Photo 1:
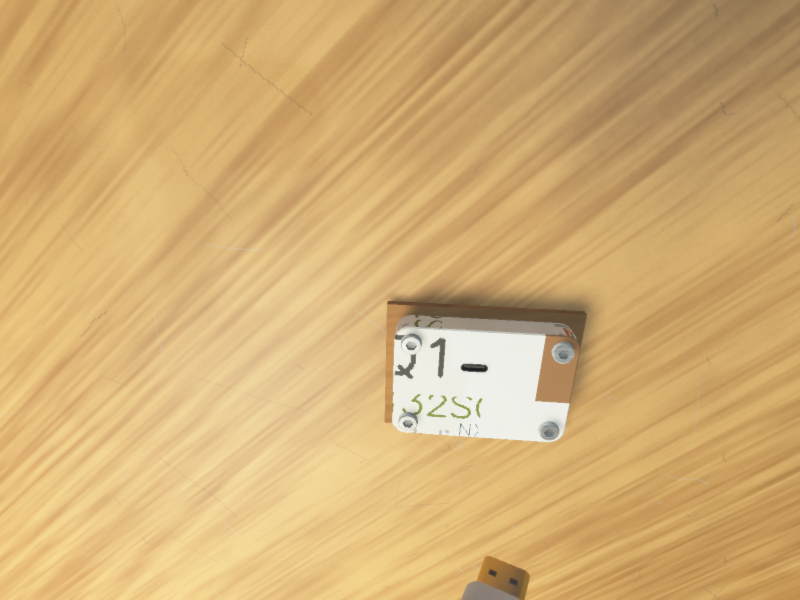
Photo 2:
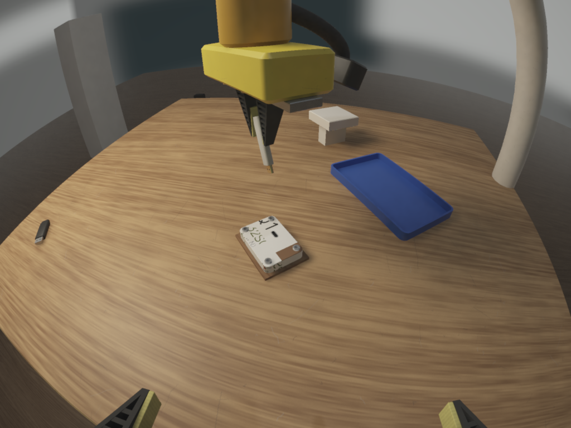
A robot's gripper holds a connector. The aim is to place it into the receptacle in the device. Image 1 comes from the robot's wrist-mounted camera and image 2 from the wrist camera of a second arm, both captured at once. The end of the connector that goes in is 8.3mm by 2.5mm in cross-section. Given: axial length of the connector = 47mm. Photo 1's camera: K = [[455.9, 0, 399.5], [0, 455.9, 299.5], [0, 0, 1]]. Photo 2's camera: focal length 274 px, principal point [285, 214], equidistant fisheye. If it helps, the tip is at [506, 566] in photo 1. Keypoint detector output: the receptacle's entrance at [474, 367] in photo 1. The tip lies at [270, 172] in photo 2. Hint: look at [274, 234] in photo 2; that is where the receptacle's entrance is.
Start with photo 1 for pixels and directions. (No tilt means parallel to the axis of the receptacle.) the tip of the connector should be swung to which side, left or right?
left

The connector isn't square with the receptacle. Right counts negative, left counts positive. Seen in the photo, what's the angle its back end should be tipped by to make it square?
-21°
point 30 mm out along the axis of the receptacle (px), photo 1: [483, 425]
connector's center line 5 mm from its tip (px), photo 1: [499, 590]
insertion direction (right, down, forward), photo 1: [0.07, -0.37, 0.93]
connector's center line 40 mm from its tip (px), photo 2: [259, 124]
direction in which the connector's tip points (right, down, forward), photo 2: [0.21, 0.91, 0.37]
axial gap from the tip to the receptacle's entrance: 70.6 mm
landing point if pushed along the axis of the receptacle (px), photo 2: [274, 234]
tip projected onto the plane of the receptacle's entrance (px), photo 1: [474, 367]

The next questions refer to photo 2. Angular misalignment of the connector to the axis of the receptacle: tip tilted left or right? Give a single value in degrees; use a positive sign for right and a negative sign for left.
10
